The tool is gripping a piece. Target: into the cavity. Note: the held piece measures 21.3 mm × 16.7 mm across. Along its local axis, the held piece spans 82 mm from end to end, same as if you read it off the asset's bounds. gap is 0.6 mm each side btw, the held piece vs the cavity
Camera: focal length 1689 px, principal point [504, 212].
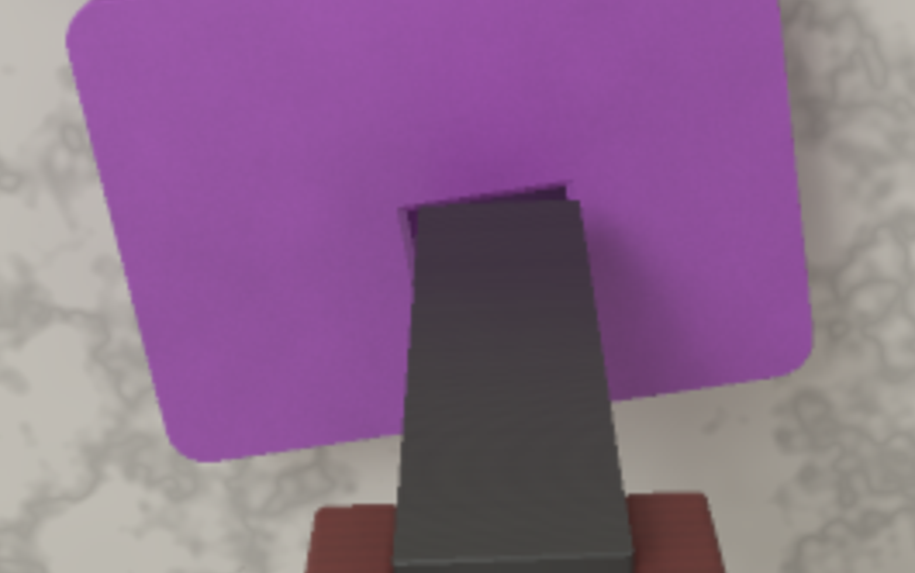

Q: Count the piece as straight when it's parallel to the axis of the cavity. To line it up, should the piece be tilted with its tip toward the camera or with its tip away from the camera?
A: Tilt it 3° with its tip away from the camera.

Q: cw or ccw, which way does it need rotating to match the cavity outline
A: ccw

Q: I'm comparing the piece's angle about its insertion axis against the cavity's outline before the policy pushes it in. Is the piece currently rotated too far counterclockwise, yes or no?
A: No.

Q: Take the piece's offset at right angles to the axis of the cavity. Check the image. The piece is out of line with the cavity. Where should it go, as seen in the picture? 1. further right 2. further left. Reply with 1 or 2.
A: 2

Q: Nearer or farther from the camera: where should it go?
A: farther

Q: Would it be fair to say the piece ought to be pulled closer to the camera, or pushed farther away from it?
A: pushed

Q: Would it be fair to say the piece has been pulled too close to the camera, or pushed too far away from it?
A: pulled
